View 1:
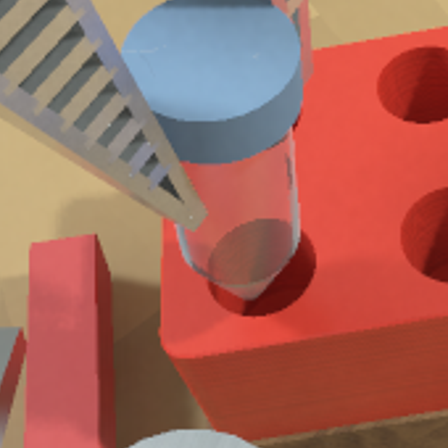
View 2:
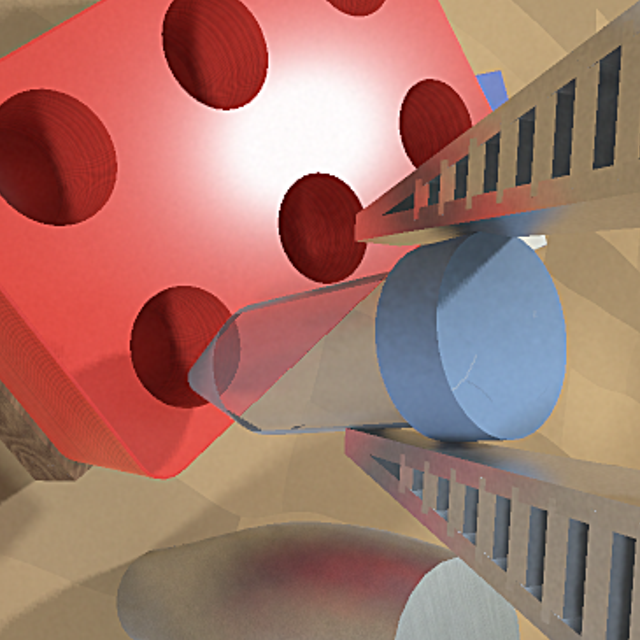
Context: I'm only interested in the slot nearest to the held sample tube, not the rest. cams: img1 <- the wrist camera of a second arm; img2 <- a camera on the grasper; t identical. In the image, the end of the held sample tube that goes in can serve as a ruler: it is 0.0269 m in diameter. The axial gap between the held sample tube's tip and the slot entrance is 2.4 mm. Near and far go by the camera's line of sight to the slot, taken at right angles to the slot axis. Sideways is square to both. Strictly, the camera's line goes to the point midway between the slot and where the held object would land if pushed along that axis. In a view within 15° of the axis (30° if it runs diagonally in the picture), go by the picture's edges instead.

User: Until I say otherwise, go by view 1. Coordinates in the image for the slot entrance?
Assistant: (260, 265)
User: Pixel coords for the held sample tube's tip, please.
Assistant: (249, 287)
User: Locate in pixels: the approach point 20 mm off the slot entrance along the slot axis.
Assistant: (242, 221)
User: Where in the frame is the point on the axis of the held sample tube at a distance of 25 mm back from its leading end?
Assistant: (239, 229)
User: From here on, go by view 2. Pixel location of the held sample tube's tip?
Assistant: (201, 378)
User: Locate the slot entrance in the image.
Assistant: (187, 347)
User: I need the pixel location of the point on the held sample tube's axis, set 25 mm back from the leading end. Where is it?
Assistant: (270, 368)
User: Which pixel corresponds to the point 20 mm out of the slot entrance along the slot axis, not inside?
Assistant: (232, 344)
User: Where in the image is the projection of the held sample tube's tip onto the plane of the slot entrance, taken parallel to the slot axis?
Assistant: (196, 378)
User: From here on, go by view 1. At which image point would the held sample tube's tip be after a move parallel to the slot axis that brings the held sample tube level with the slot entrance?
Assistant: (251, 292)
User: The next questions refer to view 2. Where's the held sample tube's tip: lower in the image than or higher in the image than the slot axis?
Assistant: lower
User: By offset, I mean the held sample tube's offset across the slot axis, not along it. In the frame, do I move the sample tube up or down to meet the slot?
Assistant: up
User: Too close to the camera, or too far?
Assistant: Too far.
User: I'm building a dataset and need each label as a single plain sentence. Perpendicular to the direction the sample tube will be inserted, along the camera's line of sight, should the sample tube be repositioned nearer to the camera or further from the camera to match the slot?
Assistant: It should be repositioned nearer to the camera.
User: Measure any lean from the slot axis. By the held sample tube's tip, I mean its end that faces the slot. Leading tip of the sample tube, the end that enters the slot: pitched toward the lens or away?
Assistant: Toward the lens
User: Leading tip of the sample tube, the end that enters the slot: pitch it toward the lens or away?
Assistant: Away
